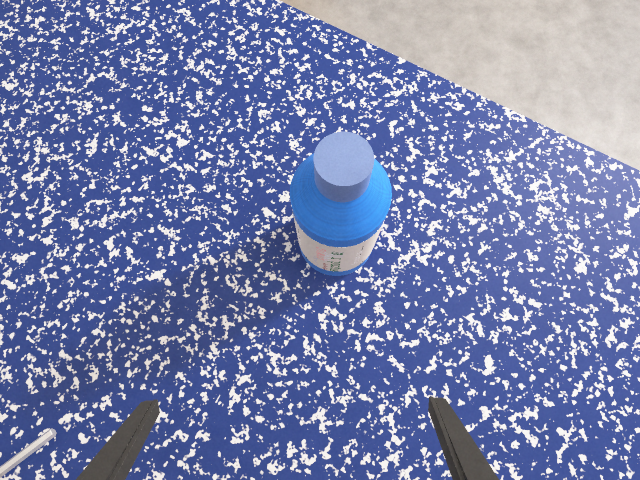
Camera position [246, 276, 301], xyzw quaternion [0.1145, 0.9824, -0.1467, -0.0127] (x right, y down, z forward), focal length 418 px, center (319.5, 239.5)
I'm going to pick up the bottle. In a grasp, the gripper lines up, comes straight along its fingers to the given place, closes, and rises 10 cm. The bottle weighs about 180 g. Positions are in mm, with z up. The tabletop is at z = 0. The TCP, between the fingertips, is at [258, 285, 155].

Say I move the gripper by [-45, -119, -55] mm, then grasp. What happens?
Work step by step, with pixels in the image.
Open fingertips: [253, 146] and [416, 144]
Their height above the table: 100 mm
Way in: clear.
The fingers overlap it by 36 mm from their tips.
Width at the pads: 27 mm
Once gripped, the pads press on it about 10° from head-on.
Weight: about 180 g
Center of mass: [338, 214]
The pads can hold that.
Answer: It's held firmly, and lifts cleanly.
